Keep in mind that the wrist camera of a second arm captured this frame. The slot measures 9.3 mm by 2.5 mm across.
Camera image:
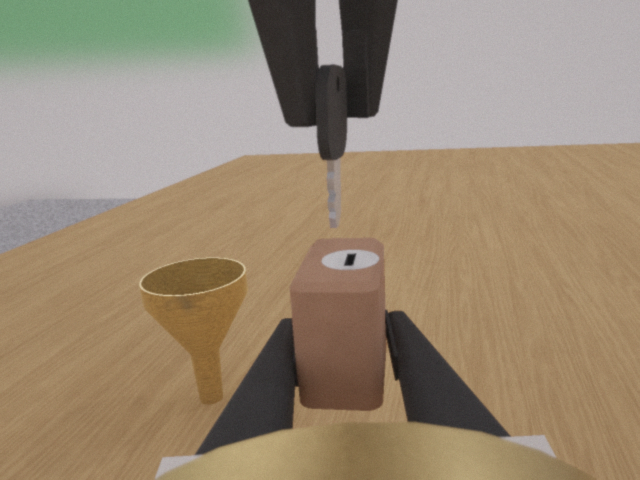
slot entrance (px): x=350, y=259
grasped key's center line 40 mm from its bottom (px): x=332, y=70
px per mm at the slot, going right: 3.9
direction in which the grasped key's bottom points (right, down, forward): [0.02, 0.96, 0.27]
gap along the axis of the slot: 6 mm
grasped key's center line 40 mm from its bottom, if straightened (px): x=325, y=70
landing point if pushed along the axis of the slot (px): x=335, y=249
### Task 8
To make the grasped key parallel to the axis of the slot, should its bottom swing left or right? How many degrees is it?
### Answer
right, 3°
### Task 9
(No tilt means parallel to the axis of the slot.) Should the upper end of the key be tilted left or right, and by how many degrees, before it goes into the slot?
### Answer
Left, 3 degrees
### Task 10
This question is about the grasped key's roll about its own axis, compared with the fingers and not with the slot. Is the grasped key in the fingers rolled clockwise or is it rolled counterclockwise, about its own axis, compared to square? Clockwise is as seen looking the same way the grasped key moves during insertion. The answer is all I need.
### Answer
counterclockwise
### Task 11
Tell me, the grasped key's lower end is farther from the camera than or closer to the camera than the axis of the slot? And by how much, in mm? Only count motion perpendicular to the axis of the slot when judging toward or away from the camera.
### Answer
farther, 9 mm
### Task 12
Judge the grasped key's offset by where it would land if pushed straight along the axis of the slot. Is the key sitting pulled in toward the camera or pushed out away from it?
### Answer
Pushed out away from the camera, 9 mm.
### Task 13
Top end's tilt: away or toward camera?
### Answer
away
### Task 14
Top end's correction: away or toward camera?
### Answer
toward
